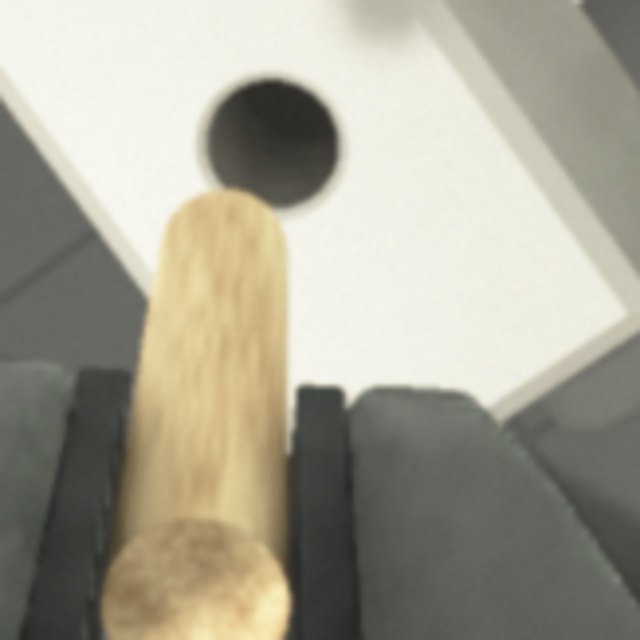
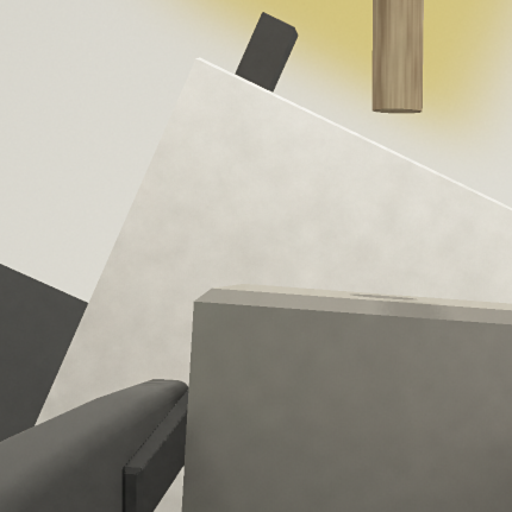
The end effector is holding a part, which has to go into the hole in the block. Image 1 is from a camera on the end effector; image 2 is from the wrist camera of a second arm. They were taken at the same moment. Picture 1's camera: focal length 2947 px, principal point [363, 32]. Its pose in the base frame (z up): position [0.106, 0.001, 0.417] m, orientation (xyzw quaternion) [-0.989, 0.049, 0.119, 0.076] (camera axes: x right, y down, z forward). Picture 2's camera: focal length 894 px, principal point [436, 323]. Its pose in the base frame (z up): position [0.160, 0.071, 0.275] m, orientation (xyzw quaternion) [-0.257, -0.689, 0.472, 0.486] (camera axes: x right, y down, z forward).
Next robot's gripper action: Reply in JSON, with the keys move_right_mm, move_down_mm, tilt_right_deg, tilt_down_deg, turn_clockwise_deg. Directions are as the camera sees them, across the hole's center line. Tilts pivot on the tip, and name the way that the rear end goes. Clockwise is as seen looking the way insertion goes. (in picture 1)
{"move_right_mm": 0.0, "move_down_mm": 0.0, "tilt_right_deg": -5, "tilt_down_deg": 0, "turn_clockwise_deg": 0}
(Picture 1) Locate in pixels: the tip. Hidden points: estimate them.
[223, 252]
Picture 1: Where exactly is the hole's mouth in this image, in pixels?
[271, 146]
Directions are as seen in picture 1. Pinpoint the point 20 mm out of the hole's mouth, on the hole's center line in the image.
[229, 240]
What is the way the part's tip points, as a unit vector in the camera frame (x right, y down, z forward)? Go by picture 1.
[-0.03, -0.19, 0.98]
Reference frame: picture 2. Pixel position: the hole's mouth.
[383, 297]
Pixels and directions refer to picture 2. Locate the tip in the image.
[397, 111]
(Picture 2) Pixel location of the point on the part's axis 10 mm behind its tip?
[398, 23]
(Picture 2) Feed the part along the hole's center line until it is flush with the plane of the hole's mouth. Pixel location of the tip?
[383, 297]
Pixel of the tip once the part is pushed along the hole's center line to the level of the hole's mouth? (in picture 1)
[271, 146]
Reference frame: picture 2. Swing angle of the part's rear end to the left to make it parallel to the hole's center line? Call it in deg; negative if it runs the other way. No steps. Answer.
-4
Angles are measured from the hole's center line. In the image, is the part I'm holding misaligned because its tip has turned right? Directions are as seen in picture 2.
Yes
